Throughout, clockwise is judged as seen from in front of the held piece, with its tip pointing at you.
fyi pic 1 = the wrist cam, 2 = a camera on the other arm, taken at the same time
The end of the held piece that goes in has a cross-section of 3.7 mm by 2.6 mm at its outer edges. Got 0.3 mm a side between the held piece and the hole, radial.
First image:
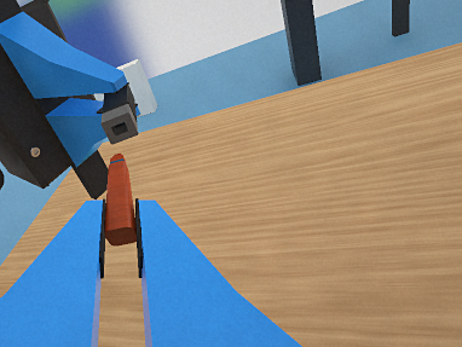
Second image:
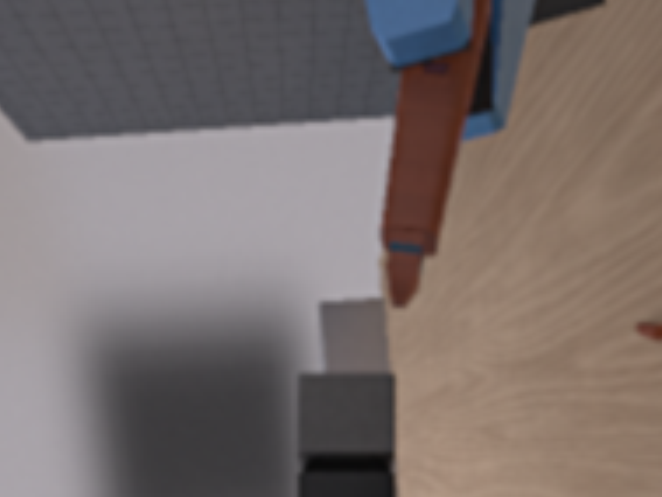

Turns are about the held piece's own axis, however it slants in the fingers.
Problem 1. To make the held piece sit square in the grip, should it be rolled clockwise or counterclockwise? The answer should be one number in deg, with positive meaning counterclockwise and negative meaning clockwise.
18
